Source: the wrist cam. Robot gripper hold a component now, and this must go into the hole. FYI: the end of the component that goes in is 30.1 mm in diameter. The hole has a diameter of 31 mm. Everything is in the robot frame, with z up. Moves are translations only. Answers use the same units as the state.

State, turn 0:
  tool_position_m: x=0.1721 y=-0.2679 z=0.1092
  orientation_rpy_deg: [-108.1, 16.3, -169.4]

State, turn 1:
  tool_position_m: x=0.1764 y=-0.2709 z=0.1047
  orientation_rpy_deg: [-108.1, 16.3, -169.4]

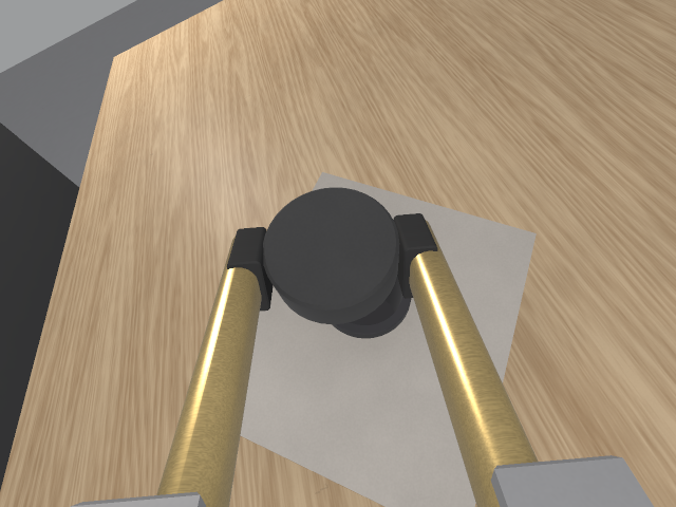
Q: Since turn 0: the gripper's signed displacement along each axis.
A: x=0.0043 y=-0.0030 z=-0.0045
